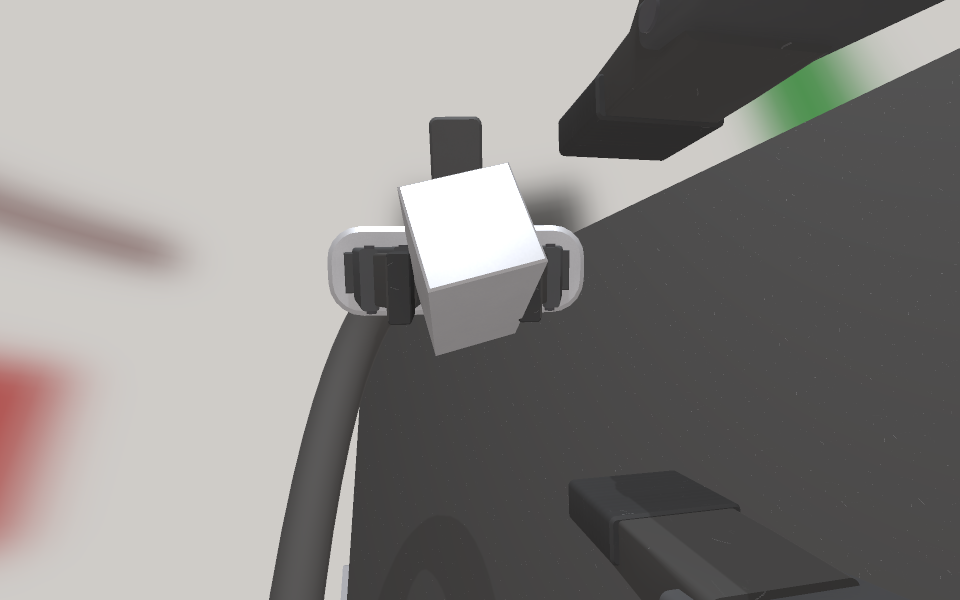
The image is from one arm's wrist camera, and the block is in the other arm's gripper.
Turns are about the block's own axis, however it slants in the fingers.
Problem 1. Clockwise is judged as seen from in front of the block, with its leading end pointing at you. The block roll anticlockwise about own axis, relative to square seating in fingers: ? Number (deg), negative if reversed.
15
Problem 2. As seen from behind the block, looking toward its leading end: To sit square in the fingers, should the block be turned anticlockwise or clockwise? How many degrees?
Anticlockwise, 15 deg
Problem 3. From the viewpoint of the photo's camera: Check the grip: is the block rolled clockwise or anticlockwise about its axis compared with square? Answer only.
Anticlockwise
